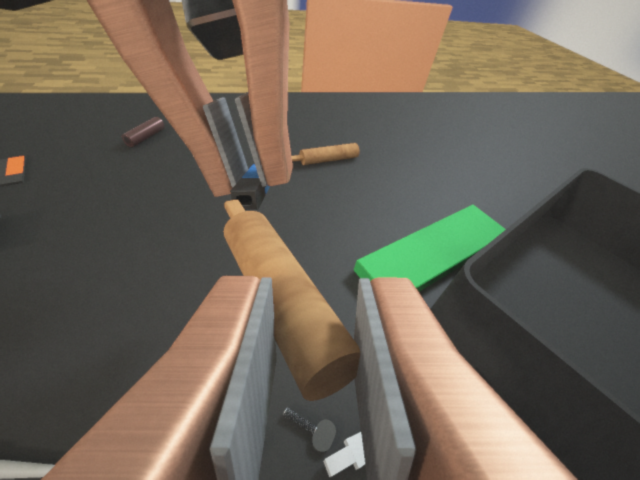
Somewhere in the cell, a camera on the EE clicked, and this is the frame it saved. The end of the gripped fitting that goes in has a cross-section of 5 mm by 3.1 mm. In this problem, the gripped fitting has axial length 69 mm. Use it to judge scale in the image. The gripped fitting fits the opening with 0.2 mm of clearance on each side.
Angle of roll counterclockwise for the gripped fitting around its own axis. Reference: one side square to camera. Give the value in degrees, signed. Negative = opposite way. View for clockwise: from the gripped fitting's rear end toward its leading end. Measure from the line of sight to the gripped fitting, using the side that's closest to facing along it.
-21

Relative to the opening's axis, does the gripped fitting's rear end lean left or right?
right

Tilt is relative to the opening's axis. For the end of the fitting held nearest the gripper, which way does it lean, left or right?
right

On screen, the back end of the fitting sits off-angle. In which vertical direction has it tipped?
Down

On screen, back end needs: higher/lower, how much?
Higher, 10°

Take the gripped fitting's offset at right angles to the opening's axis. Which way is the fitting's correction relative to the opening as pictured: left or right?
Right

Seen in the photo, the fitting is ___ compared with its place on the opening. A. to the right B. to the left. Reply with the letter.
B
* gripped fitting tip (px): [231, 204]
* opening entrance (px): [244, 200]
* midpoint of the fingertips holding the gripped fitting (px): [314, 321]
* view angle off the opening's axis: 23°
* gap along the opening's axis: 4 mm
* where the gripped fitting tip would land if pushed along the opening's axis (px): [234, 200]
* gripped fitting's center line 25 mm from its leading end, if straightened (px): [207, 235]
